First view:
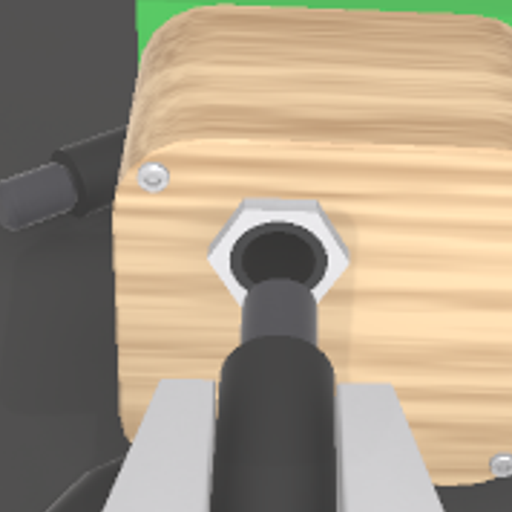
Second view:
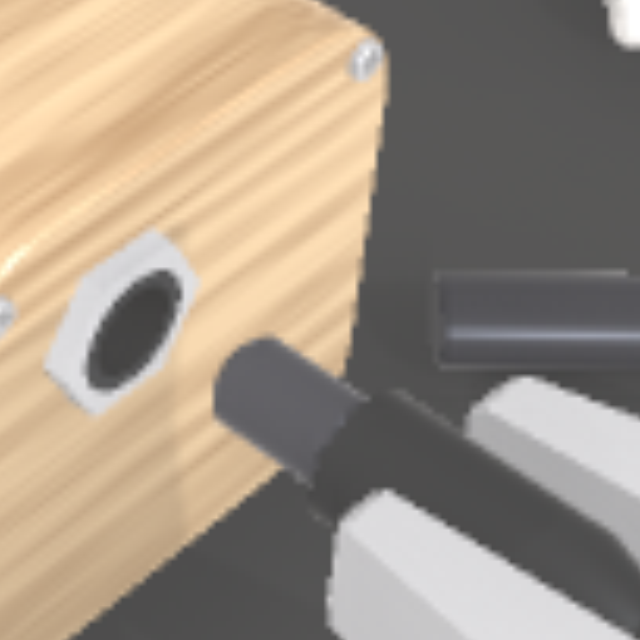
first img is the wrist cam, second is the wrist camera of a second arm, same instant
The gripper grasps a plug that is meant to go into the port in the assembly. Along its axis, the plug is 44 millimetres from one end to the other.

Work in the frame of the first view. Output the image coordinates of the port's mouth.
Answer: (278, 261)

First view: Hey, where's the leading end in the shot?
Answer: (280, 301)

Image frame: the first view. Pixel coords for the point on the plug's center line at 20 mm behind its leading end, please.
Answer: (276, 416)

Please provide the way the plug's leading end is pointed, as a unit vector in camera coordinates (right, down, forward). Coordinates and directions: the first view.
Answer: [-0.01, -0.55, 0.83]

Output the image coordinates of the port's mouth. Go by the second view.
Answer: (133, 331)

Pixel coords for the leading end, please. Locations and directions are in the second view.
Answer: (236, 372)

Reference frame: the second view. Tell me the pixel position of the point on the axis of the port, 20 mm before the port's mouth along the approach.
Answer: (301, 444)

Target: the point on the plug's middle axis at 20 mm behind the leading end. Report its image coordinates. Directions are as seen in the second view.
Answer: (410, 490)

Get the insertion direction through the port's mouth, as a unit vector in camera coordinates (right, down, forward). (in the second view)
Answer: [-0.75, -0.49, 0.45]

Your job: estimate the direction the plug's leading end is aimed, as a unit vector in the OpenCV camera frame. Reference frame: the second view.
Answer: [-0.74, -0.49, 0.46]

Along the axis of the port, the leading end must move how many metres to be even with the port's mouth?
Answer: 0.0119 m

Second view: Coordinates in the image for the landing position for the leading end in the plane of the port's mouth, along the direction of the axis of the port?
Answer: (137, 305)

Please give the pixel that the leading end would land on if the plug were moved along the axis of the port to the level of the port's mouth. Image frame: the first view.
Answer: (281, 242)

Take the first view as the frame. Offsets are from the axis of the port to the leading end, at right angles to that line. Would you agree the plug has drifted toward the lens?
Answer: Yes

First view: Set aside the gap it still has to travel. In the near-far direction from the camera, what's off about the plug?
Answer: It's too near the camera.

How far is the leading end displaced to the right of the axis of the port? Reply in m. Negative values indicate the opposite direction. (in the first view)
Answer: 0.0003
